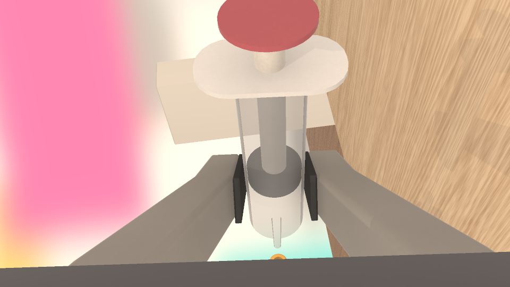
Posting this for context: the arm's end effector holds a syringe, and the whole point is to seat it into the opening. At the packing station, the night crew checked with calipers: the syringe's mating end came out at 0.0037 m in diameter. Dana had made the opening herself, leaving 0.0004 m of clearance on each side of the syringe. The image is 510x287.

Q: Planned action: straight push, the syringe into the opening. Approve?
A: Yes. It's lined up and straight, so slide it straight in.
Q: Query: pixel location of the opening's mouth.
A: (278, 261)
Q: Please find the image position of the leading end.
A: (277, 245)
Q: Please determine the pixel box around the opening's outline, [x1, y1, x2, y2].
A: [273, 256, 283, 266]
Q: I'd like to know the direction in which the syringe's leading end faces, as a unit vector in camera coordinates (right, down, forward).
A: [0.06, 0.64, 0.77]
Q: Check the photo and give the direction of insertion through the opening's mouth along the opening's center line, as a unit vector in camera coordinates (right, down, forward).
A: [0.06, 0.64, 0.76]
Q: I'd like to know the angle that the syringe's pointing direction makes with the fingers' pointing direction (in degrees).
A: 52°
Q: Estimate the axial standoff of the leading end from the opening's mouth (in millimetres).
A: 15.0 mm
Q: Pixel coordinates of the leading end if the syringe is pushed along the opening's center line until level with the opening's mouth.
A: (278, 261)
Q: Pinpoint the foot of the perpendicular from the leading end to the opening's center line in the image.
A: (277, 245)
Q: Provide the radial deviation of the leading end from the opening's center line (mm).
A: 0.1 mm
